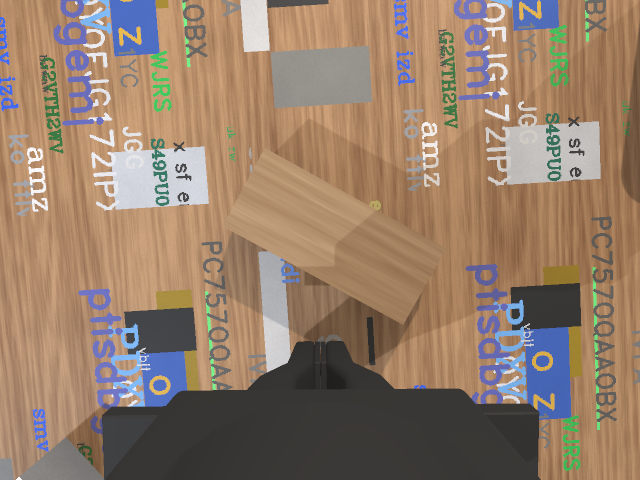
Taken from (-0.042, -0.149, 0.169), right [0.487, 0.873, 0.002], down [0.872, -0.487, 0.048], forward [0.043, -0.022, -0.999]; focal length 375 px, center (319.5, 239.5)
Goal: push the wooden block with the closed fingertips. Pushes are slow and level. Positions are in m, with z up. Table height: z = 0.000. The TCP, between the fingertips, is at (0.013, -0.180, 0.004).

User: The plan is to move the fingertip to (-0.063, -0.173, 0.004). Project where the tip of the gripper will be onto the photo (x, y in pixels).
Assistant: (249, 207)

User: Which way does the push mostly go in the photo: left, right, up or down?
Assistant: up

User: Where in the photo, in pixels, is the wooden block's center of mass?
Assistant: (333, 236)

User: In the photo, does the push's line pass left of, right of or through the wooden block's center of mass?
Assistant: Left of it

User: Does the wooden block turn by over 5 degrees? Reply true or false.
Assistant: true
